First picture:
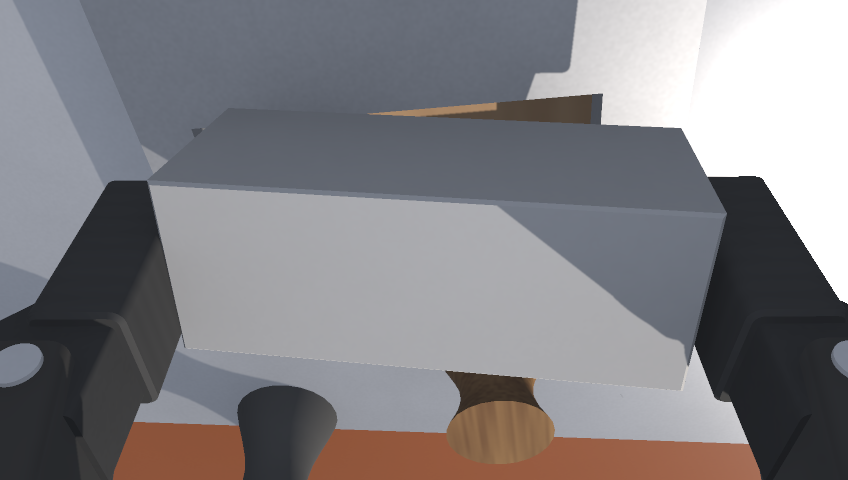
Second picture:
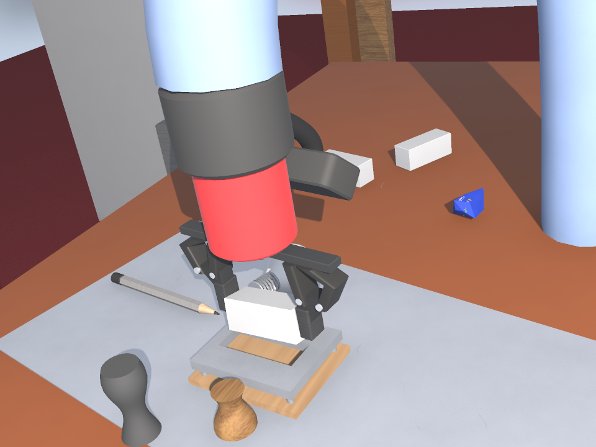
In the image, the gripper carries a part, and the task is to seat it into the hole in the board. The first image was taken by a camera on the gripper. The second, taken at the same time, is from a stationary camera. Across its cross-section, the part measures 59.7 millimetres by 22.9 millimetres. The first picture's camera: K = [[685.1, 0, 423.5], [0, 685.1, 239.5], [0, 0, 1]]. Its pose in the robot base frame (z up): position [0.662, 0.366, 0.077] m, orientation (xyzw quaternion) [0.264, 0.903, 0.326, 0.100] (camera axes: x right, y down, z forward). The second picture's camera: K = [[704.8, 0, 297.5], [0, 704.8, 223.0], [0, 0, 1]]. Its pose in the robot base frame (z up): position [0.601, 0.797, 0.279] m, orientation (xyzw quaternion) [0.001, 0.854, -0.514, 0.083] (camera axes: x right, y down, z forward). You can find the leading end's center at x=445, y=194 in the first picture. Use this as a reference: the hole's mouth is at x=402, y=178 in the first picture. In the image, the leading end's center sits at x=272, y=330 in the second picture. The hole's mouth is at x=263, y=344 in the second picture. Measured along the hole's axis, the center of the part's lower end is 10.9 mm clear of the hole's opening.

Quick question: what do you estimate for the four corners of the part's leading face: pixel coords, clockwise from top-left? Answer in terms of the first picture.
x=229, y=107, x=680, y=126, x=650, y=278, x=250, y=250
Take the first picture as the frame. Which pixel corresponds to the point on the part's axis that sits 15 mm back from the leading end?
x=432, y=249
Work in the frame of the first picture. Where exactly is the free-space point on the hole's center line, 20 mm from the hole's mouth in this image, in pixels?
x=397, y=263
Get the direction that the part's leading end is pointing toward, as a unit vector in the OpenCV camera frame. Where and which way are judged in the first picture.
[0.13, -0.50, 0.86]
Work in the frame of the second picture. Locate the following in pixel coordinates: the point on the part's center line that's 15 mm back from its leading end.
x=269, y=310
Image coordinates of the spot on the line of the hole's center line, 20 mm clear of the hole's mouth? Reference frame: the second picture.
x=258, y=321
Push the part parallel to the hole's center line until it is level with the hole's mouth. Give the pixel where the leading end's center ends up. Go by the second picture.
x=275, y=343
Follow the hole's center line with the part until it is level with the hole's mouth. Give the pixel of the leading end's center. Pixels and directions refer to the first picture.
x=444, y=152
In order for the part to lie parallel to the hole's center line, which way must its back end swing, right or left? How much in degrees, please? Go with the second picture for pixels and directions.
2° left
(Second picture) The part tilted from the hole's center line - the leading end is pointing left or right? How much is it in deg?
2° left
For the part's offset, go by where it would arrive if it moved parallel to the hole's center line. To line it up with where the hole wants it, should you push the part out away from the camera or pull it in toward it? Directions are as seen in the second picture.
Push out
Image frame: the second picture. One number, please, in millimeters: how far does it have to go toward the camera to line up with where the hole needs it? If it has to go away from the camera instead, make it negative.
-1.3 mm
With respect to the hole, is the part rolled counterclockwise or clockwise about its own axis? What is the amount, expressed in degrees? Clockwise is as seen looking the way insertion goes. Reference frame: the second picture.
5° clockwise
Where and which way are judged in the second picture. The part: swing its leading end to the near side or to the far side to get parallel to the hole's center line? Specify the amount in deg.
12° to the far side
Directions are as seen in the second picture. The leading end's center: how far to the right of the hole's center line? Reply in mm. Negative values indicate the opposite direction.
8.0
